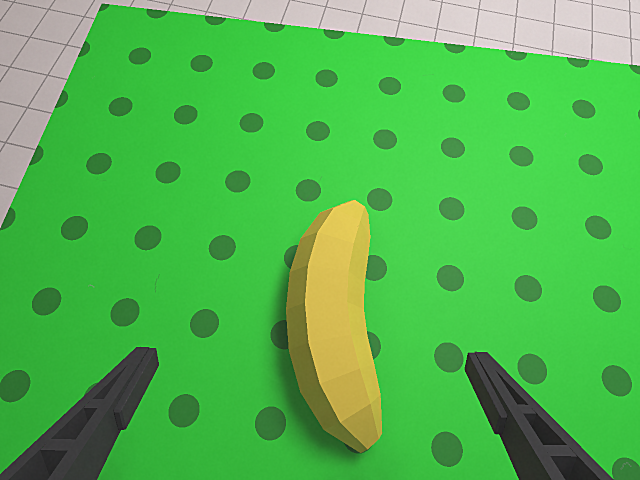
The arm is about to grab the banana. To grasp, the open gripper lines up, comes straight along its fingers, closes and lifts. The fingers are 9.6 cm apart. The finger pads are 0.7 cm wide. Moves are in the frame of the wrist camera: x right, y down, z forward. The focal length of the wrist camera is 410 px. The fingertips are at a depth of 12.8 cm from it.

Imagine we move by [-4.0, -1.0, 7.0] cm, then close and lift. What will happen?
A finger hits the banana on the way in.
